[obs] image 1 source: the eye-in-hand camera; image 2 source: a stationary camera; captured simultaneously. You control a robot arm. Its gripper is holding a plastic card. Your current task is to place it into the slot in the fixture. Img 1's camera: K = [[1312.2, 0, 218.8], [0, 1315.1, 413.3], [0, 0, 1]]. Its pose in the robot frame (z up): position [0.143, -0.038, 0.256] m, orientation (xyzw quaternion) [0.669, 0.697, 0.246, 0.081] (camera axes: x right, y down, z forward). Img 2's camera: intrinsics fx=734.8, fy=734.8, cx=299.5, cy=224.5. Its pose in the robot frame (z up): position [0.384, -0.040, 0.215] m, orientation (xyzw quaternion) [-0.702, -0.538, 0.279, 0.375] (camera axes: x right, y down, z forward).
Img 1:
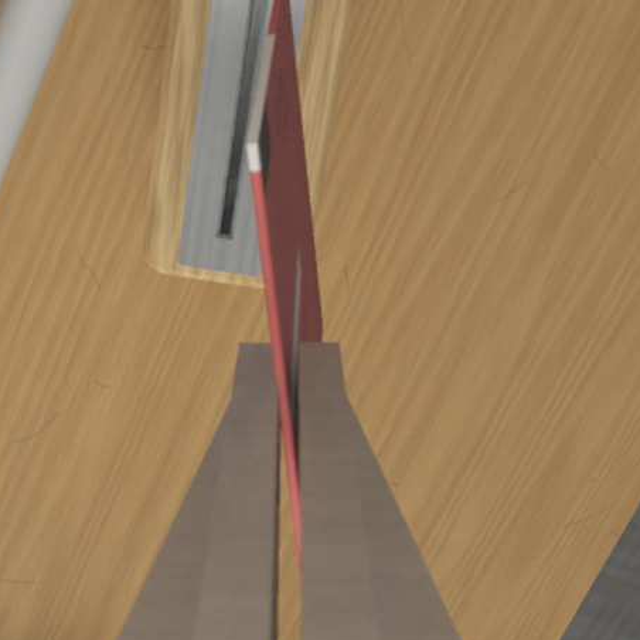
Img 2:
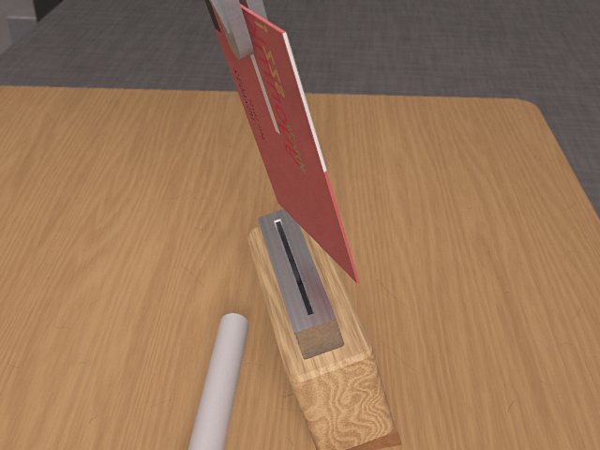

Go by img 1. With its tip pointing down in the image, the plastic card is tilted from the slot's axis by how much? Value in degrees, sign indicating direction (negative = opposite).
-3
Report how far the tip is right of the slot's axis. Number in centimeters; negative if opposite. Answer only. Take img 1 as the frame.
0.85
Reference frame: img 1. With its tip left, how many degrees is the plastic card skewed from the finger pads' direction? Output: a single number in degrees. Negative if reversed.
-1
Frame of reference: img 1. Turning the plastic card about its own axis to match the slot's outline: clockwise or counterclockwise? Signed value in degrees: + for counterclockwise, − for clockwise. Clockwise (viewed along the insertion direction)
-15
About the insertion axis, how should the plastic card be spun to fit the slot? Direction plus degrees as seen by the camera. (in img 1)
CW 15°
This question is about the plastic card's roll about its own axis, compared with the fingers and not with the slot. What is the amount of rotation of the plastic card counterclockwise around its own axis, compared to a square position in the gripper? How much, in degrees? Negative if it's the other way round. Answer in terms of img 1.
5
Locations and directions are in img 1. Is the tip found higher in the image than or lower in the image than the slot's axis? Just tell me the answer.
lower
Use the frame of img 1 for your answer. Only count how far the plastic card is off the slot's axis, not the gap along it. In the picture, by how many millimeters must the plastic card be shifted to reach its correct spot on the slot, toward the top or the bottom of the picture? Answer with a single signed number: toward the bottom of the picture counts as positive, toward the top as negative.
-10.2 mm
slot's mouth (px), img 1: (249, 66)
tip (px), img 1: (302, 154)
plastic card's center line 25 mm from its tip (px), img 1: (299, 210)
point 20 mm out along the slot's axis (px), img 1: (244, 93)
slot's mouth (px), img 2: (292, 263)
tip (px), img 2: (315, 240)
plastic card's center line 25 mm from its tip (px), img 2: (296, 182)
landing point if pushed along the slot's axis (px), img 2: (324, 269)
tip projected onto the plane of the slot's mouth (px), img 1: (302, 133)
